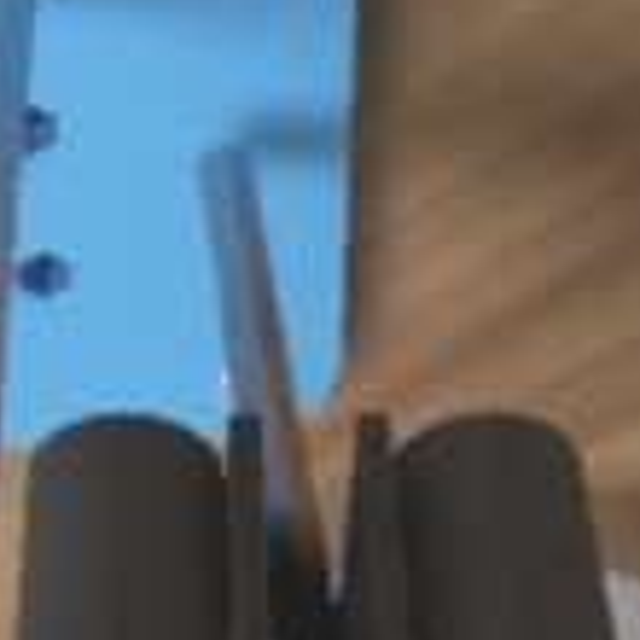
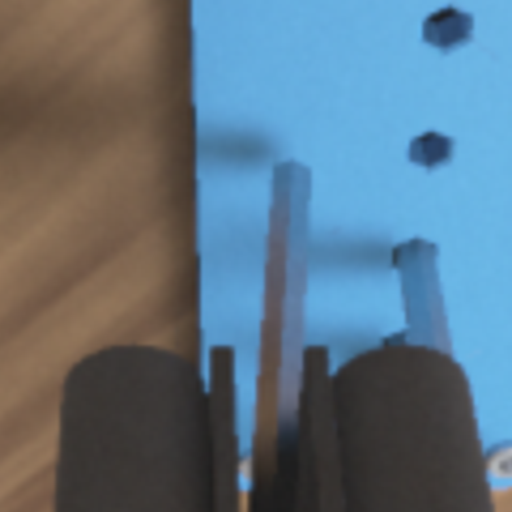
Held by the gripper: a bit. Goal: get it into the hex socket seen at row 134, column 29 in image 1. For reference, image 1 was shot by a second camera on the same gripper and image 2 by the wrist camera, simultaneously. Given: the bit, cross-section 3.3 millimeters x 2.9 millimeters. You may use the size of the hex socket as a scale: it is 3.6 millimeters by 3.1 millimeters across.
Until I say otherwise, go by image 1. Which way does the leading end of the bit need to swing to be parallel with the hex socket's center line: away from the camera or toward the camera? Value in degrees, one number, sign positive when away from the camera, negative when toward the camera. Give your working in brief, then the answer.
If it were straight, the bit would be seen about 38° from end-on
It's seen about 39° from end-on
Its rear end leans 39 - 38 = 1° away from the camera, so its leading end points toward the camera
Answer: 1

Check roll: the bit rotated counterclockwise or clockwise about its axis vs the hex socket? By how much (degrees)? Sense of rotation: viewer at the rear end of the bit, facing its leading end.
Can't tell exactly from this view: somewhere between 17 deg clockwise and 11 deg counterclockwise. I'd look again from closer, or from another side.

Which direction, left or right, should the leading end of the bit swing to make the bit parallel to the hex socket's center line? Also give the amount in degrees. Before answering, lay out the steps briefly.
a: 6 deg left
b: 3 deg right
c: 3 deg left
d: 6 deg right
Leading end at (222, 165)
30 mm back along its center line: (299, 598)
If it were straight, that would be at (233, 596)
The difference has a component of 66.3 px right
At about 22.77 px/mm, that's 66.3 / 22.77 = 2.9 mm
Its rear end leans asin(2.9 / 30) = 6° that way, so its leading end points left
Answer: d
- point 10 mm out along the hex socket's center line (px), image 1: (19, 253)
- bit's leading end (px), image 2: (291, 175)
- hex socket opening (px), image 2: (429, 152)
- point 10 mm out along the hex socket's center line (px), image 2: (446, 240)
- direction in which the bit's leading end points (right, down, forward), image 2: [0.10, -0.75, 0.66]
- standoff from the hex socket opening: 2.7 mm
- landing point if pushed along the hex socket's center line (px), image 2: (289, 151)
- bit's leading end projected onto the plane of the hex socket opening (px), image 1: (221, 134)

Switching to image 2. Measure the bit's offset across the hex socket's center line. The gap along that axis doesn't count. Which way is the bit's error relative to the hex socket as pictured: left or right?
Left

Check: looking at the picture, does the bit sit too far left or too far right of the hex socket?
Too far left
